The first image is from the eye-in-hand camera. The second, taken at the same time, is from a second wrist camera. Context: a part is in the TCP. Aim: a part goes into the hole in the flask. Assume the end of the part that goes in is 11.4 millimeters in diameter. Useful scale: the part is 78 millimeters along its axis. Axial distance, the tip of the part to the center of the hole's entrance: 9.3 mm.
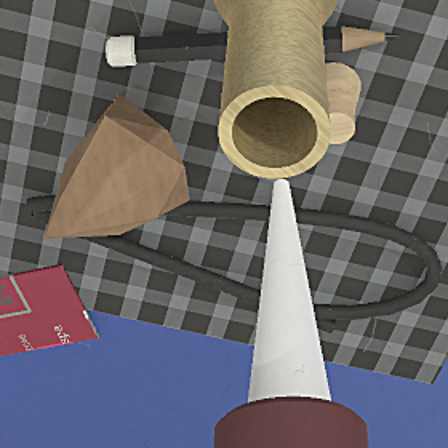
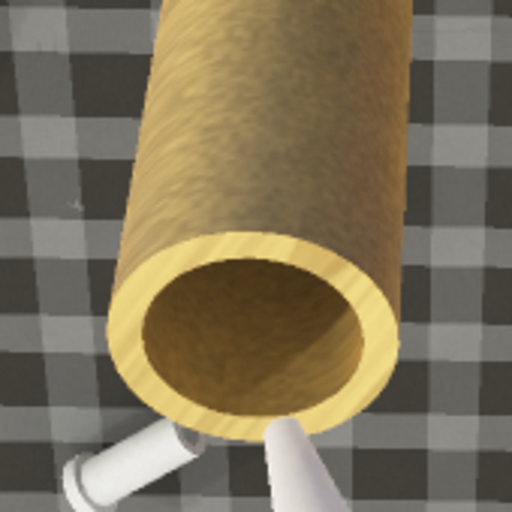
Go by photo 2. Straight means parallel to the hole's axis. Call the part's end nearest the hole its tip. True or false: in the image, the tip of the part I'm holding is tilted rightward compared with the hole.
False
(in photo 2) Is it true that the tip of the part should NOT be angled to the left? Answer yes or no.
yes
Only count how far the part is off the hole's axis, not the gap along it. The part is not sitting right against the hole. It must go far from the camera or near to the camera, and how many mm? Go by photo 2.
Far from the camera, by 2.1 mm.
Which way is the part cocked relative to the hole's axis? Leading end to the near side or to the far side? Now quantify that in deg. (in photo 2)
8 degrees to the far side
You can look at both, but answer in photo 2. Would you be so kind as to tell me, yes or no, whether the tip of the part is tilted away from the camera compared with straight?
Yes
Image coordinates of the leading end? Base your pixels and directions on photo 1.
(281, 183)
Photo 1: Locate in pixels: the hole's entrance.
(274, 133)
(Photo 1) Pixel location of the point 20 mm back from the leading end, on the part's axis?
(285, 303)
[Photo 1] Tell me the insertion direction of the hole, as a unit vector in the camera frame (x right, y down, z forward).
[0.04, -0.51, 0.86]
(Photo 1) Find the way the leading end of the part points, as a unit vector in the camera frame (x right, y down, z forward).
[0.00, -0.75, 0.66]
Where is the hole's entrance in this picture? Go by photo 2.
(252, 339)
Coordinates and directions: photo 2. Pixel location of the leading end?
(282, 432)
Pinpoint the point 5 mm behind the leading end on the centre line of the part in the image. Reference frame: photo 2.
(301, 489)
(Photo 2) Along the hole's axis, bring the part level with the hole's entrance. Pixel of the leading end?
(293, 318)
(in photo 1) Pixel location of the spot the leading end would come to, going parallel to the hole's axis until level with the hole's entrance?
(281, 148)
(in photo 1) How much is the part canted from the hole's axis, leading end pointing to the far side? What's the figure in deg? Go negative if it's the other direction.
-18
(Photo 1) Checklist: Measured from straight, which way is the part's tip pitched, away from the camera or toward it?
The tip is pitched 18° toward the camera.
